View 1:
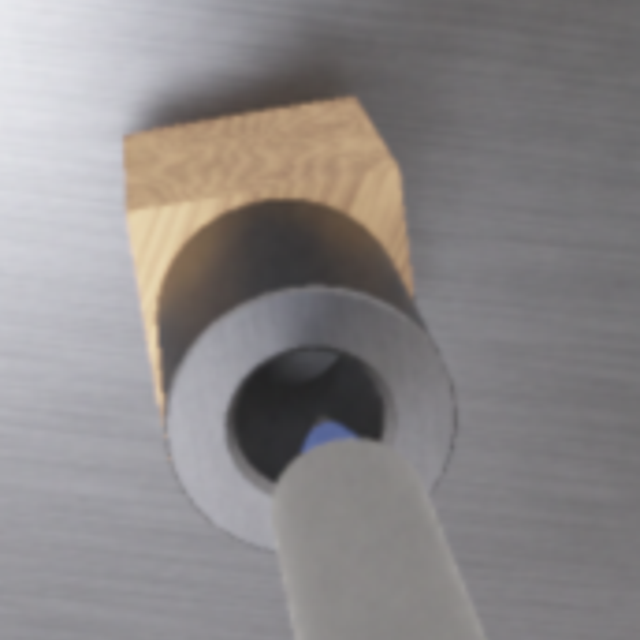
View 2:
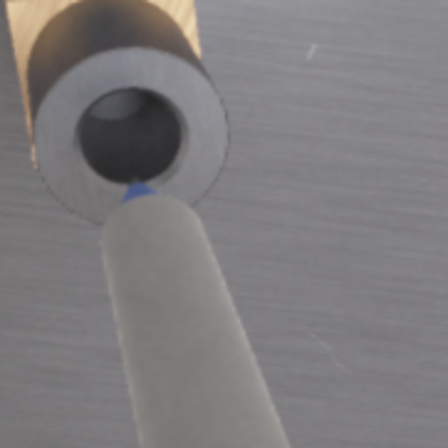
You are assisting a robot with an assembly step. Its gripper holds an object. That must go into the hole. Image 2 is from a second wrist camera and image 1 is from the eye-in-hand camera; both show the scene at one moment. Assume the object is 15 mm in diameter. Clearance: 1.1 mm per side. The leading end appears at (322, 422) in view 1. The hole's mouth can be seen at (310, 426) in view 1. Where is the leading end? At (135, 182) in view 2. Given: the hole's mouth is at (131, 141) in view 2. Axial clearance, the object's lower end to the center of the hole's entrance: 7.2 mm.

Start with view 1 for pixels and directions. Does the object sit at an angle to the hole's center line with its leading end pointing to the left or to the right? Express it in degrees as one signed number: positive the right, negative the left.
0
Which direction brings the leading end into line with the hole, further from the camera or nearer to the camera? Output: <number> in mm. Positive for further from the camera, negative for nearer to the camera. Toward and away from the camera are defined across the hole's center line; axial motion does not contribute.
3.7
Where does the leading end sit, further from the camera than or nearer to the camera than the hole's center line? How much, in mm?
Nearer, 3.7 mm
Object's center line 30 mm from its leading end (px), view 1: (368, 575)
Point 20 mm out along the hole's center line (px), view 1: (336, 517)
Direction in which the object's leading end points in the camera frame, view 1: [0.00, -0.27, 0.96]
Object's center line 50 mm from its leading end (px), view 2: (193, 381)
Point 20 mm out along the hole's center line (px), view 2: (149, 197)
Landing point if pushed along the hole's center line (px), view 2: (129, 163)
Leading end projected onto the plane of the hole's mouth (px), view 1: (314, 393)
